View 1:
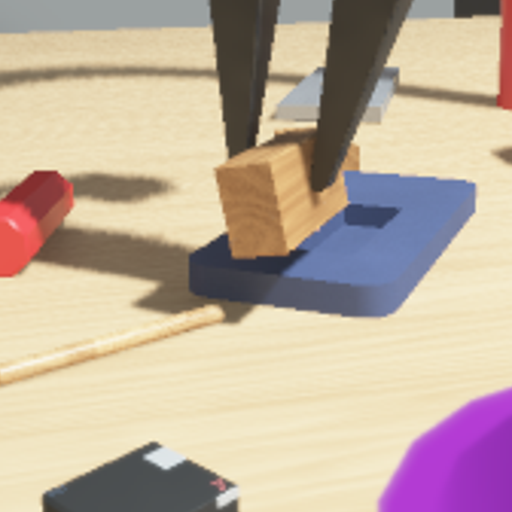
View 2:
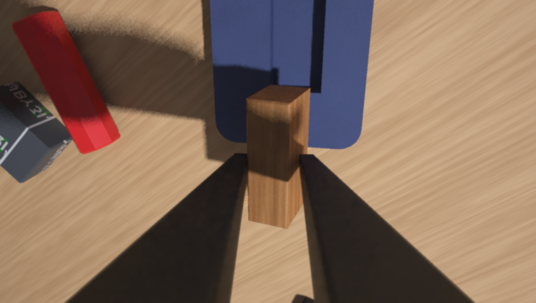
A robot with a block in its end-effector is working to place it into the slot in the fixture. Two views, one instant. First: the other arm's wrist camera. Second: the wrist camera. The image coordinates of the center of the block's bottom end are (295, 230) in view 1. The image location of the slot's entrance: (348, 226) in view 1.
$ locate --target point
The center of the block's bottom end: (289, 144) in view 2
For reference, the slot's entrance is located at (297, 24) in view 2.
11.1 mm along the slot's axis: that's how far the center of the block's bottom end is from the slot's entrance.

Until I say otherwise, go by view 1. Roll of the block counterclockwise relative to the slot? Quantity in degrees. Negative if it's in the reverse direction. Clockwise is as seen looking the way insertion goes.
0
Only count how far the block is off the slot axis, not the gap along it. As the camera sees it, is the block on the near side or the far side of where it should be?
the near side
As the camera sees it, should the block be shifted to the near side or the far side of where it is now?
the far side
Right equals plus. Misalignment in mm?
-15 mm
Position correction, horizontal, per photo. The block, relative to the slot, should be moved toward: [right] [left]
Right
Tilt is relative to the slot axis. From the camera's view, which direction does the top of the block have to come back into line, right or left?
Right
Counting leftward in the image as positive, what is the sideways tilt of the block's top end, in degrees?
11°
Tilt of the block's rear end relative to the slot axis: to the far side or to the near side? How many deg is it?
Far side, 3°
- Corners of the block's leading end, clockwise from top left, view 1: (236, 258), (301, 210), (346, 206), (287, 254)
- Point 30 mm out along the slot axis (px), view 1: (349, 129)
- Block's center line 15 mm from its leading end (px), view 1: (283, 175)
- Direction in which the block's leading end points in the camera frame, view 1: [0.19, 0.96, 0.20]
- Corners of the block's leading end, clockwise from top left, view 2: (273, 85), (309, 89), (304, 198), (272, 192)
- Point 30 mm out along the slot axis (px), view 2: (285, 31)
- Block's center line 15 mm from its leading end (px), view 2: (275, 158)
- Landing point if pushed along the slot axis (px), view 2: (292, 135)
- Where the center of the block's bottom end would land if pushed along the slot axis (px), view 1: (295, 270)
